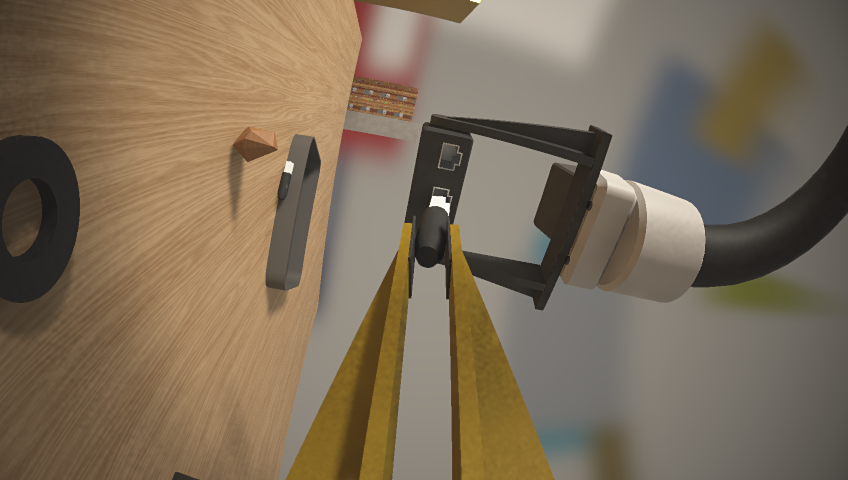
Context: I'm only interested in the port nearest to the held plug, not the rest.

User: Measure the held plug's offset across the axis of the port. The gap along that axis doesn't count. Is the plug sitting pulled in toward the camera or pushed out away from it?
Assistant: Pushed out away from the camera, 2 mm.
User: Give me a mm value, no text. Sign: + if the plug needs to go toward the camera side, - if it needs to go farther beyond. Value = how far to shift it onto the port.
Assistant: 2
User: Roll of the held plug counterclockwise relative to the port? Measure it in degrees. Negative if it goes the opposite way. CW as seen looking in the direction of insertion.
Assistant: 10
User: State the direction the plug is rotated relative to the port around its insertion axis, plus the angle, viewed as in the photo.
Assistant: counterclockwise, 10°
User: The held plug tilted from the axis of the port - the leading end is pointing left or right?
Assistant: right
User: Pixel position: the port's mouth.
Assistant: [439, 199]
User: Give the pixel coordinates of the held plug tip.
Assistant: [438, 206]
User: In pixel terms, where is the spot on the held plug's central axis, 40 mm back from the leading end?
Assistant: [429, 246]
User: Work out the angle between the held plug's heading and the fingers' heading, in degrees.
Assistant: 7 degrees
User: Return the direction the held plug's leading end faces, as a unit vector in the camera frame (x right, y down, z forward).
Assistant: [0.13, -0.48, 0.87]
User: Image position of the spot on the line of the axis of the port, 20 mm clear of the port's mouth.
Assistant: [439, 216]
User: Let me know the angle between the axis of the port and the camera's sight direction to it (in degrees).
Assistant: 22 degrees
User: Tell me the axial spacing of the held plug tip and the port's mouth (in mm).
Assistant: 5 mm
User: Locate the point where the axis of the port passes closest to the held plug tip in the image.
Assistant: [439, 203]
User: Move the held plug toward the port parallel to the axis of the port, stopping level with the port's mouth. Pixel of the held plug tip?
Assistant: [438, 203]
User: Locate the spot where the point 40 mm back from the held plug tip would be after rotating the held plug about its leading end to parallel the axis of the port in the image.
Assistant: [440, 246]
